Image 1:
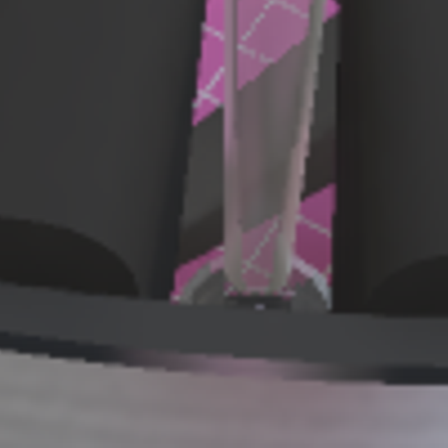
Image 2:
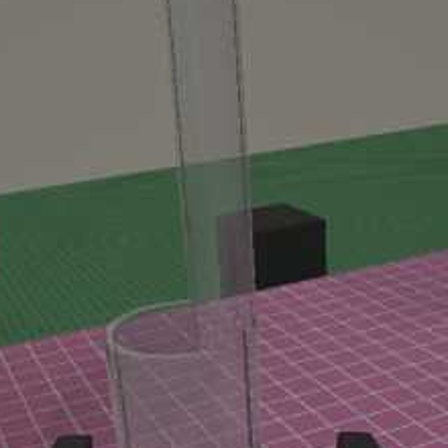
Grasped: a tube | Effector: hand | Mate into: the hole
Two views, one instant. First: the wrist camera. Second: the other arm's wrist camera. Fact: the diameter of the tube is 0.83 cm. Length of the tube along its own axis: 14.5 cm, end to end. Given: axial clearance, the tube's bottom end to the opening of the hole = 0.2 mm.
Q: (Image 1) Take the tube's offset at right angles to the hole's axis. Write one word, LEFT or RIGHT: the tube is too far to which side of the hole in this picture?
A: LEFT
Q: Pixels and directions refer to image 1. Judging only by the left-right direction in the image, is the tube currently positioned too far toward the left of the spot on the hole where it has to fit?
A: Yes
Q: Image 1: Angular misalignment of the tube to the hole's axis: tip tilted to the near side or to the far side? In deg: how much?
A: 0°
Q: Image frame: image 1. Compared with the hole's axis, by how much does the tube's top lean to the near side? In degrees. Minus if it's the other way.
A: 0
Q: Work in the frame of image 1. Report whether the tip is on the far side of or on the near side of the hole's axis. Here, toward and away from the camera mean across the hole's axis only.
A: Far side
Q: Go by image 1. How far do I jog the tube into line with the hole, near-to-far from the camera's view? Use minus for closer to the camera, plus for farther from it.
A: -7.5 mm
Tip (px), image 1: (257, 266)
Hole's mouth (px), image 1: (257, 321)
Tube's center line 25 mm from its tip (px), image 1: (261, 205)
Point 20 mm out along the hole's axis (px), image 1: (261, 278)
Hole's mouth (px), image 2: (178, 327)
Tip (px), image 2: (225, 335)
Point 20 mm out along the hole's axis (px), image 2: (164, 177)
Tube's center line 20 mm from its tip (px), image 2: (214, 180)
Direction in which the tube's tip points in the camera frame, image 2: [0.08, 0.92, 0.39]
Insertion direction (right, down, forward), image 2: [0.08, 0.92, 0.40]
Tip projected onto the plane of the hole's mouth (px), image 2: (225, 336)
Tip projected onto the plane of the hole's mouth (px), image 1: (257, 267)
